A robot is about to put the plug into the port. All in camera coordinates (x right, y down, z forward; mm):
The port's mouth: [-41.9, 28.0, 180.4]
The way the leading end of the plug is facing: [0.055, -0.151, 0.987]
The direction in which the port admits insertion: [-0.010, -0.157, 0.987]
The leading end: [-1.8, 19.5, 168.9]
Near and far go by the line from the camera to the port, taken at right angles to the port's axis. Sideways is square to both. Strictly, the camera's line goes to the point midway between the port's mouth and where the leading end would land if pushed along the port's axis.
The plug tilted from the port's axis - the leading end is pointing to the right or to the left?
Right

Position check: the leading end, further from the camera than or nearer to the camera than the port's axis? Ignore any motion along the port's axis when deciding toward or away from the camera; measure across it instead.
Nearer

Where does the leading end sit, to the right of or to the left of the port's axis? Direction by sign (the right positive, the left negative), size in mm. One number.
33.4
